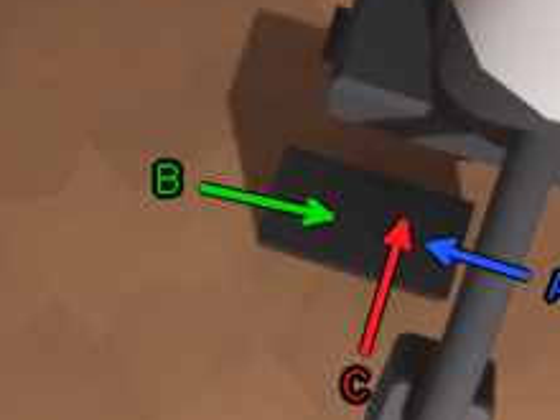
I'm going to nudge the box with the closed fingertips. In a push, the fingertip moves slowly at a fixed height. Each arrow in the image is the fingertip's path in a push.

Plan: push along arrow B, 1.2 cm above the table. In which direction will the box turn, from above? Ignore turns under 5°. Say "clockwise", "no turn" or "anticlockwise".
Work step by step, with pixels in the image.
The push goes from [202, 187] to [328, 216].
In the image, it goes mostly right.
The center of mass is at [363, 225].
The push's line passes through the center of mass.
Pushing right, through the center of mass, slides it with almost no turn.
Answer: no turn
